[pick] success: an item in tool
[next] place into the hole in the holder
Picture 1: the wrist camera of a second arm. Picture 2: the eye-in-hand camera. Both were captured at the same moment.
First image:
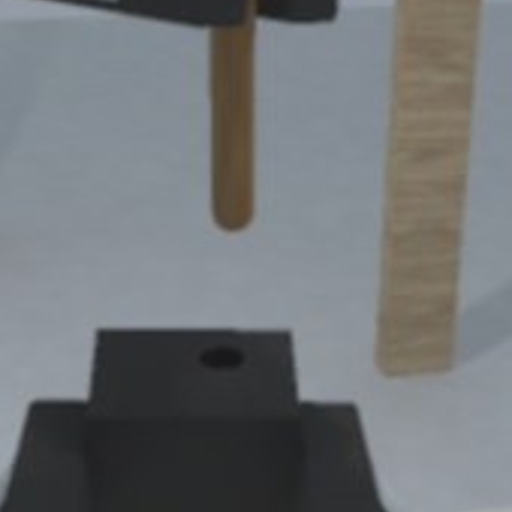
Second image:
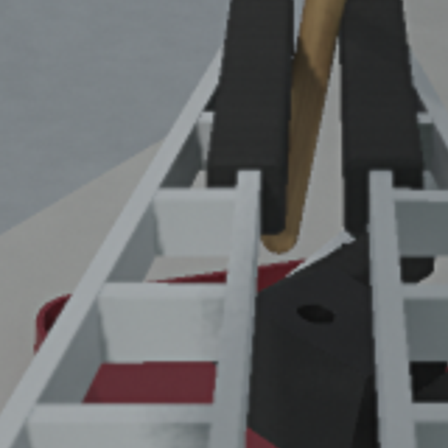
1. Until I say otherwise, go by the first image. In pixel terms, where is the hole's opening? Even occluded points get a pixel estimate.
(221, 357)
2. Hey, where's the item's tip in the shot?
(233, 229)
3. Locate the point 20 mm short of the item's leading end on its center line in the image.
(232, 48)
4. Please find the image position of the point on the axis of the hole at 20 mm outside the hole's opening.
(224, 183)
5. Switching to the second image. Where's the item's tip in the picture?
(276, 251)
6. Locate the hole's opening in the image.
(316, 313)
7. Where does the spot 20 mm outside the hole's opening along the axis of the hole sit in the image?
(345, 170)
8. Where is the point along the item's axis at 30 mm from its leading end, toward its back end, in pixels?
(320, 21)
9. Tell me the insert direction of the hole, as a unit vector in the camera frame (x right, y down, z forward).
[-0.19, 0.94, 0.27]
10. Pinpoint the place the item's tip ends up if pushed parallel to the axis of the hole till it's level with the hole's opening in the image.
(261, 328)
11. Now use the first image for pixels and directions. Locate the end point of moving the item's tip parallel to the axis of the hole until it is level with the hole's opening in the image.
(231, 316)
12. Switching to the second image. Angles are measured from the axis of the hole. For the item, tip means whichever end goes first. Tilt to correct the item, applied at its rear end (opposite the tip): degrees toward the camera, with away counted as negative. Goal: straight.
-2°
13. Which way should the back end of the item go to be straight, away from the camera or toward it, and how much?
Away from the camera, 2 degrees.
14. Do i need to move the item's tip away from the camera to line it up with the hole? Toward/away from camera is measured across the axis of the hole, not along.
Yes
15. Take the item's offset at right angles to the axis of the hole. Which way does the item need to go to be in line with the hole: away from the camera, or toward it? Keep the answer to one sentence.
It needs to go away from the camera.
